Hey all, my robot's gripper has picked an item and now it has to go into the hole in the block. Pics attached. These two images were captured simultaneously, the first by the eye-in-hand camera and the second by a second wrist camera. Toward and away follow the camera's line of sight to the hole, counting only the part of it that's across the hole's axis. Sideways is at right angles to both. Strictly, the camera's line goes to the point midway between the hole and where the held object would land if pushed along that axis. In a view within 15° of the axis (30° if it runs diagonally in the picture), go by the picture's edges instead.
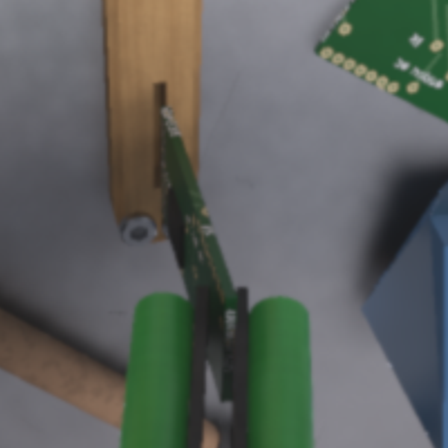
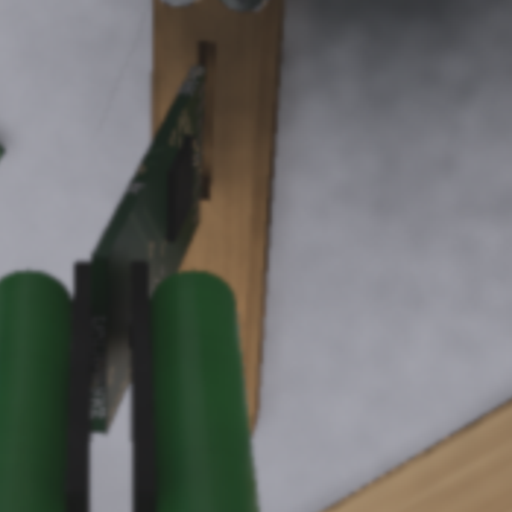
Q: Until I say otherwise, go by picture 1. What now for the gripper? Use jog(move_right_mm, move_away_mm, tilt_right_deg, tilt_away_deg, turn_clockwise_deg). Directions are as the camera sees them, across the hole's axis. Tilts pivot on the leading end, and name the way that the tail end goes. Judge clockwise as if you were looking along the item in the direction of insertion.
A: jog(0.3, 0.1, 0, 0, 0)
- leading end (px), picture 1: [165, 159]
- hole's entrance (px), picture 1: [160, 136]
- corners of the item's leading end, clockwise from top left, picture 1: [160, 106], [170, 105], [170, 208], [160, 209]
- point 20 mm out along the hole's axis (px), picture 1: [184, 212]
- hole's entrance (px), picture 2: [204, 123]
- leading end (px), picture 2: [196, 145]
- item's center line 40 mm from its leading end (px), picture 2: [111, 323]
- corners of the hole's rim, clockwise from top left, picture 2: [197, 40], [217, 42], [210, 201], [192, 199]
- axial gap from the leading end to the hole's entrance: 6 mm
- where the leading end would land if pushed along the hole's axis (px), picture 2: [206, 123]
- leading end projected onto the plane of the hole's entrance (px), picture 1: [158, 137]
